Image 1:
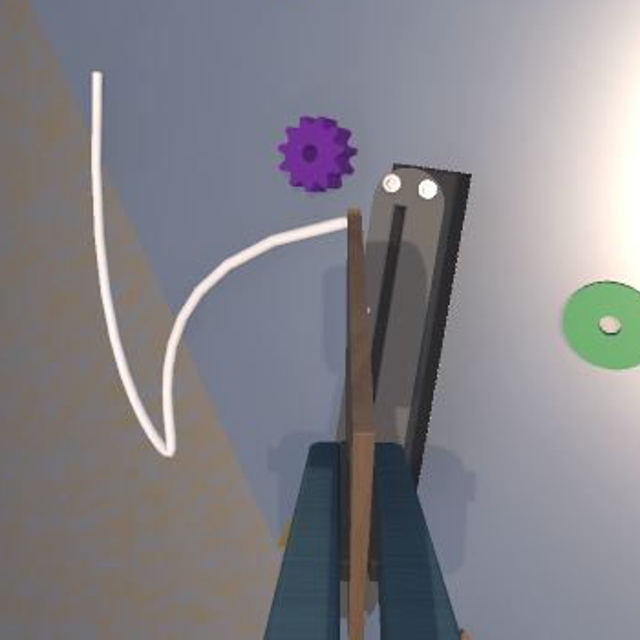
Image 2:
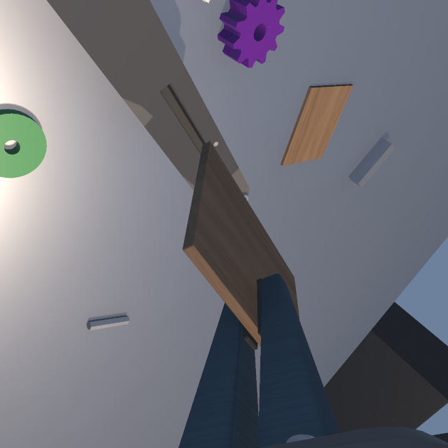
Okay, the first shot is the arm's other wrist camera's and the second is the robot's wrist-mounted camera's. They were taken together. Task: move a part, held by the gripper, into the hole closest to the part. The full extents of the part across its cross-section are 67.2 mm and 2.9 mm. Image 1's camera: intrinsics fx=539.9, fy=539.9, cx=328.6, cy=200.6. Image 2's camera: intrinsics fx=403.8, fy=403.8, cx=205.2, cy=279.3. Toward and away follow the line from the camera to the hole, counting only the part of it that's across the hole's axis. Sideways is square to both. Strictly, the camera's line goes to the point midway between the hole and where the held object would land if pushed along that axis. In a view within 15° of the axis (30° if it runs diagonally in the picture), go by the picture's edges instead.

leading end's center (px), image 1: (352, 322)
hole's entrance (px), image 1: (382, 313)
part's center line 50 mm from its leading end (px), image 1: (358, 532)
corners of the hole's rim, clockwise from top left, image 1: (394, 205), (405, 207), (371, 417), (360, 414)
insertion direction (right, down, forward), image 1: [0.32, -0.04, 0.95]
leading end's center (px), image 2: (254, 218)
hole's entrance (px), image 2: (205, 151)
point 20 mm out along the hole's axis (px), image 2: (228, 184)
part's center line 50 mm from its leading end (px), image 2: (255, 320)
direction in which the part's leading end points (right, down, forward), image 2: [0.08, -0.68, 0.73]
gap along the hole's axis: 35.3 mm
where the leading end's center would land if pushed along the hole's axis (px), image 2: (212, 159)
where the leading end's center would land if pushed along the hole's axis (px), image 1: (383, 293)

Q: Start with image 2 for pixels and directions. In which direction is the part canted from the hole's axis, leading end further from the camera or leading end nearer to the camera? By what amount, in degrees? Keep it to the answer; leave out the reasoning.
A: further, 29 degrees

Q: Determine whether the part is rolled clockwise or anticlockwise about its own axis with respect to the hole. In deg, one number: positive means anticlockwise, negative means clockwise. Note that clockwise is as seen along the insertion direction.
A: 4

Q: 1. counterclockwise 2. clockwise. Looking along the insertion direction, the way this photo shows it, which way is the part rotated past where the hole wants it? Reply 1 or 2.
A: 1

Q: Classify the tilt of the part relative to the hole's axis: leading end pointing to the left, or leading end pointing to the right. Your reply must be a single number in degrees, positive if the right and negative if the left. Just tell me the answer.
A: 18

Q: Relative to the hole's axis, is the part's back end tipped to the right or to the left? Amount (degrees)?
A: left, 18 degrees

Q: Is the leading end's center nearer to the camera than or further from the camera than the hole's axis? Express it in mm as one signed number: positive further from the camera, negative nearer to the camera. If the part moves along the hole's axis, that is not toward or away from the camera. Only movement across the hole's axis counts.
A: 6.2

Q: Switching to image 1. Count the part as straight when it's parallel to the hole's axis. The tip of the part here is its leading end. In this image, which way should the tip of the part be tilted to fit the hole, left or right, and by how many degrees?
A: Right, 15 degrees

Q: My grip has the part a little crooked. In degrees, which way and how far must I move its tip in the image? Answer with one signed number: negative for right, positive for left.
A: -15°
